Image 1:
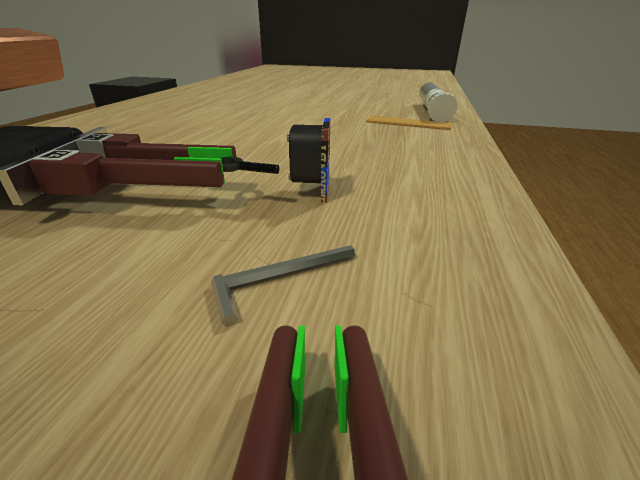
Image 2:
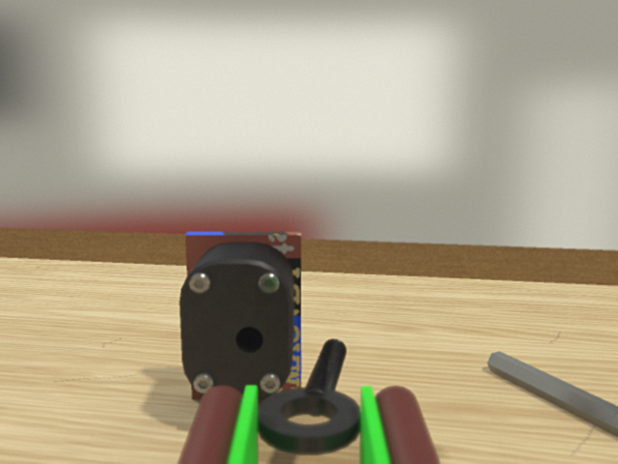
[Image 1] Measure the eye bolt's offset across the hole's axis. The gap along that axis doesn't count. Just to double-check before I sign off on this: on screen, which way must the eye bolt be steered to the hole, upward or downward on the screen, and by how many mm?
Upward, 7.4 mm
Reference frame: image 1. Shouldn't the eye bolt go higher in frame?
Yes
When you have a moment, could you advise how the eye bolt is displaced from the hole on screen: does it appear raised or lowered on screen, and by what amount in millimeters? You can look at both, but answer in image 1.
Lowered, 7.4 mm
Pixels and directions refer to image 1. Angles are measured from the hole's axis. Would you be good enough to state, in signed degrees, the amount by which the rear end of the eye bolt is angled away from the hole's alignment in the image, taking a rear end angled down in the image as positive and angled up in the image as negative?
-3.6°
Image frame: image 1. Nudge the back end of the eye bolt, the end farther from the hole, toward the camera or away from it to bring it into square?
Toward the camera
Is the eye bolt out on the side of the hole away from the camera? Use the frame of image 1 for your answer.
No
